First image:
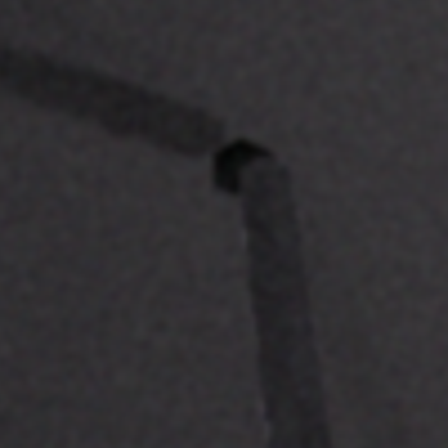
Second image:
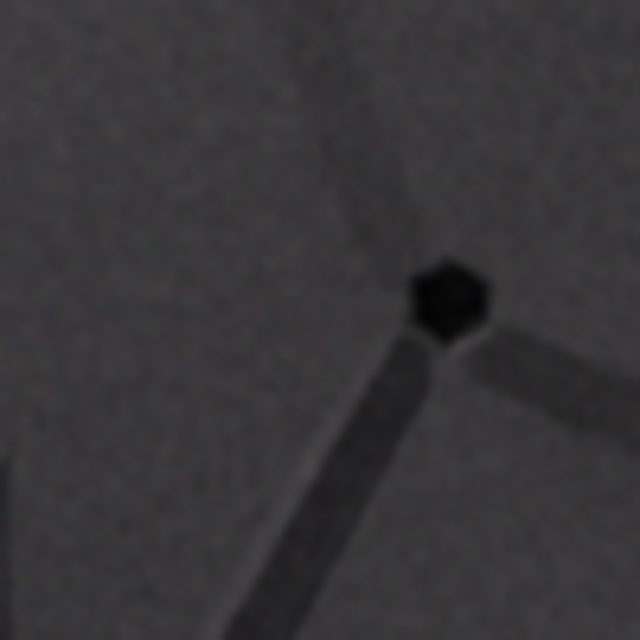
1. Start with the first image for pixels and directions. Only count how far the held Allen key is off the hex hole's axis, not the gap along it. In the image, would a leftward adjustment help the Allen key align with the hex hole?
Yes
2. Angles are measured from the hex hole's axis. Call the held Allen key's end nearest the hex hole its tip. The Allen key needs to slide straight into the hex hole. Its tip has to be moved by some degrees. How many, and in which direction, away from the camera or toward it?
4.7 degrees, toward the camera.
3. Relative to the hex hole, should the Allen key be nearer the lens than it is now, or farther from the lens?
Farther
